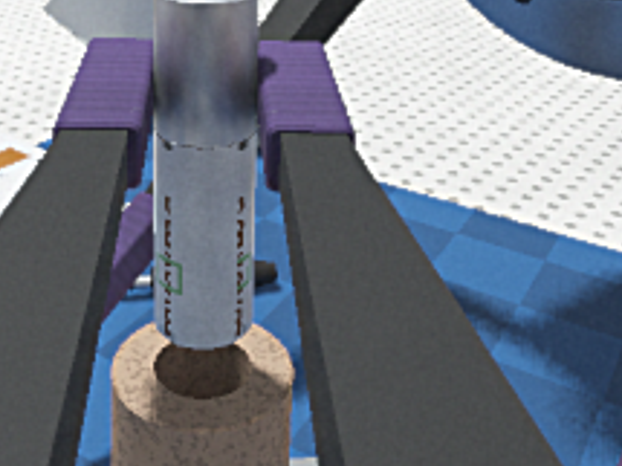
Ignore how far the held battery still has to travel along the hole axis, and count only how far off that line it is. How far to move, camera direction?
3 mm away from the camera.
